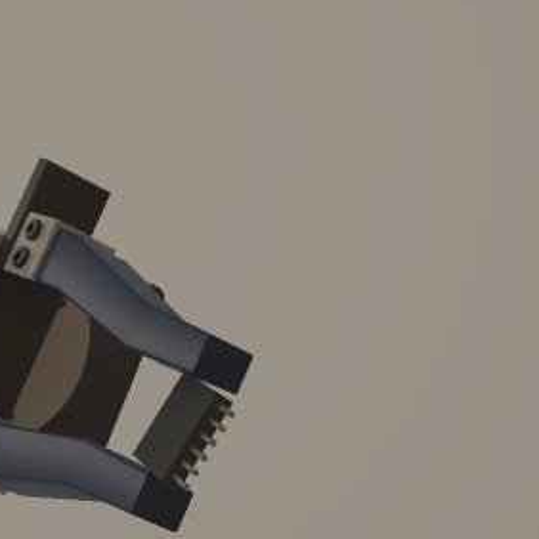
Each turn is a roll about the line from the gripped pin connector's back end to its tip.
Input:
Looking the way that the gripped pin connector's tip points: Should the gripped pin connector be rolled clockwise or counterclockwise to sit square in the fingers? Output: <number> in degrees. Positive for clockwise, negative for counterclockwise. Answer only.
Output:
+7

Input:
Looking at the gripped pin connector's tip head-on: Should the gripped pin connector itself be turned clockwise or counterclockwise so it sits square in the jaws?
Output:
Counterclockwise

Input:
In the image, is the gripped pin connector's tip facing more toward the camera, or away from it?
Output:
Toward
